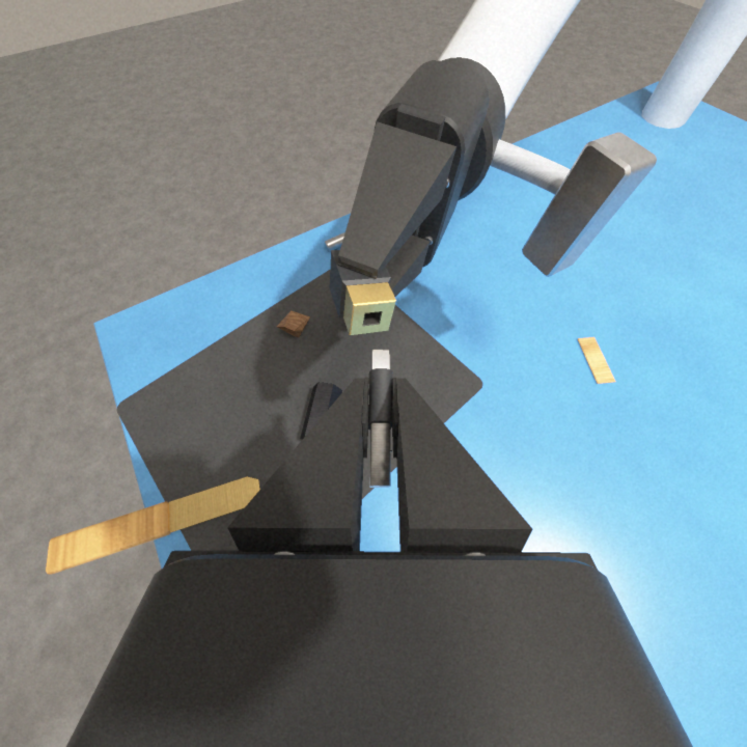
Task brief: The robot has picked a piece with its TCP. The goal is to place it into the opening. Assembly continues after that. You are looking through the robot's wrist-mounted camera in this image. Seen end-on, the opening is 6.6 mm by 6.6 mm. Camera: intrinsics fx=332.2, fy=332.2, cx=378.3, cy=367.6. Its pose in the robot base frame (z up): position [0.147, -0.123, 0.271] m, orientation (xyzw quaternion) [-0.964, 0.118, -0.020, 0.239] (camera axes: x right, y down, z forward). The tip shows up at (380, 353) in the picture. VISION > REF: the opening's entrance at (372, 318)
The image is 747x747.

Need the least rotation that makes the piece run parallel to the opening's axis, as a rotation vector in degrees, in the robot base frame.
[-10, 1, 18]
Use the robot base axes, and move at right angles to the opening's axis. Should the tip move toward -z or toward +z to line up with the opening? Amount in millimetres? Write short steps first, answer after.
Move to the right ≈ 2.0 mm, along [0.98, 0.08, 0.18]
Move further from the camera ≈ -4.8 mm, along [0.19, -0.09, -0.98]
z: 2.0 × 0.18 + -4.8 × -0.98 = 5.1 mm
=> 5.1 mm +z
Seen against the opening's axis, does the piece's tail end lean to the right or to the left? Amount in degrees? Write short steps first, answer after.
Tip at (380, 353)
30 mm back along its center line: (380, 429)
If it were straight, that would be at (406, 420)
The difference has a component of 28.5 px to the left
At about 2.88 px/mm, that's 28.5 / 2.88 = 9.9 mm
Its tail end leans asin(9.9 / 30) = 19° that way, so its tip points to the right
=> 19° left
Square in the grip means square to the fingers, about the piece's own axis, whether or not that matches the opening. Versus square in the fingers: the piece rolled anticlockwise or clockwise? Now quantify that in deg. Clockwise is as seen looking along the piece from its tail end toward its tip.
4° clockwise
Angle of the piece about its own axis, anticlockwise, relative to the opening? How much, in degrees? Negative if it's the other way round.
7
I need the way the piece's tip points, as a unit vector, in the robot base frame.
[0.24, 0.97, 0.08]
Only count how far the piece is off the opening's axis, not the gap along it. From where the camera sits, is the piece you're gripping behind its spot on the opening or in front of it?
Behind
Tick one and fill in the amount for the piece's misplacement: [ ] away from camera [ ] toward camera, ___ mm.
Away from camera, 4.8 mm
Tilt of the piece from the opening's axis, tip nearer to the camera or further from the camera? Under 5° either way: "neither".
Nearer
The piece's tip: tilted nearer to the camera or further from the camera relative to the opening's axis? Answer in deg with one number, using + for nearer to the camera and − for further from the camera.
7
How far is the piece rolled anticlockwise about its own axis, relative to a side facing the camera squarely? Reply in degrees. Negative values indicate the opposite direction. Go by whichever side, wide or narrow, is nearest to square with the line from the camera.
-4
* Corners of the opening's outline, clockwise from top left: (365, 313), (381, 311), (378, 323), (363, 325)
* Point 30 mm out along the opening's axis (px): (396, 379)
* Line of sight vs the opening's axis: 49°
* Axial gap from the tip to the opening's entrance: 13.6 mm
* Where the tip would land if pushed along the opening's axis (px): (370, 327)
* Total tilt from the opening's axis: 21°
